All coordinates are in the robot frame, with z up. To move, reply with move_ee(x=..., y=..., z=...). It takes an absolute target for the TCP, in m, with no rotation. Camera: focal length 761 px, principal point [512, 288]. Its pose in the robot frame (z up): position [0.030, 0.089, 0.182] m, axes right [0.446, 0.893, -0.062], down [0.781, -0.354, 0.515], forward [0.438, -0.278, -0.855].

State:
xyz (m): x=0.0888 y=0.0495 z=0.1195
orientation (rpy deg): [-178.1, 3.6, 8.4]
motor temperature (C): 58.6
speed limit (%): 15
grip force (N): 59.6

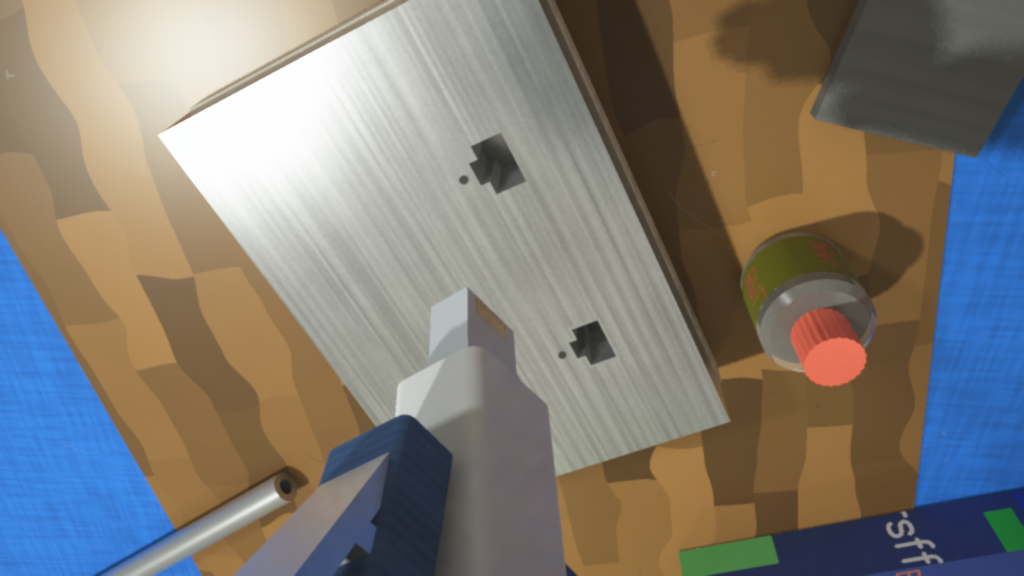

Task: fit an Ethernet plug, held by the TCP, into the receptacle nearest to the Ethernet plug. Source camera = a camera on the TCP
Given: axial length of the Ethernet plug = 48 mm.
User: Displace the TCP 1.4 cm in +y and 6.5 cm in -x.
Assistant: move_ee(x=0.0238, y=0.0635, z=0.1195)
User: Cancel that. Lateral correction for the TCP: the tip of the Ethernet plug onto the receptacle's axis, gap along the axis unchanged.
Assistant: move_ee(x=0.0883, y=0.0488, z=0.1195)
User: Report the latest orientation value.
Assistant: [-178.1, 3.6, 8.4]
